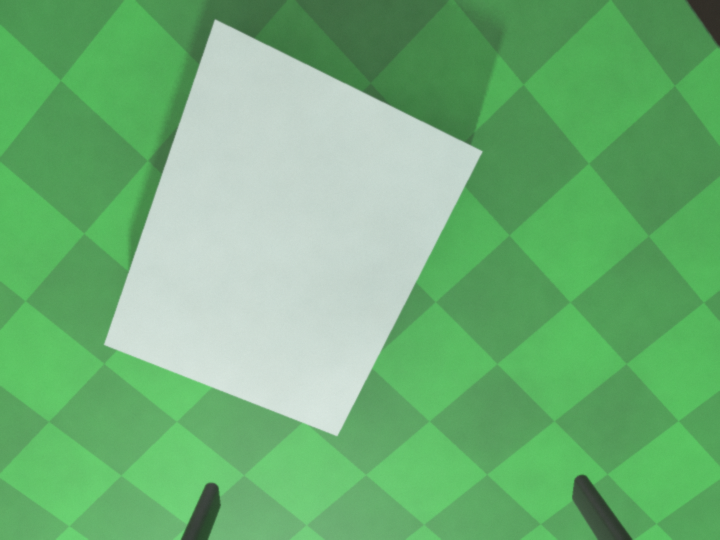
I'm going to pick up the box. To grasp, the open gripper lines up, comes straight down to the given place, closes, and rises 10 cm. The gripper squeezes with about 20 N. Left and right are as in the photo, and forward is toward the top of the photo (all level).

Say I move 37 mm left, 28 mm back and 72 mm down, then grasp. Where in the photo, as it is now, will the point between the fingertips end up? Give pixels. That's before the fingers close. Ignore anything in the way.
(303, 428)

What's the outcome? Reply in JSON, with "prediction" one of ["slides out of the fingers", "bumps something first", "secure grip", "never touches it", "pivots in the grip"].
{"prediction": "slides out of the fingers"}

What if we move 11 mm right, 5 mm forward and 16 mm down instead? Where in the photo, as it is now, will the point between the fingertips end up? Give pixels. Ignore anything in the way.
(426, 443)

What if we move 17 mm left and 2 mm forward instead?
(340, 483)

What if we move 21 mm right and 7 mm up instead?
(471, 505)
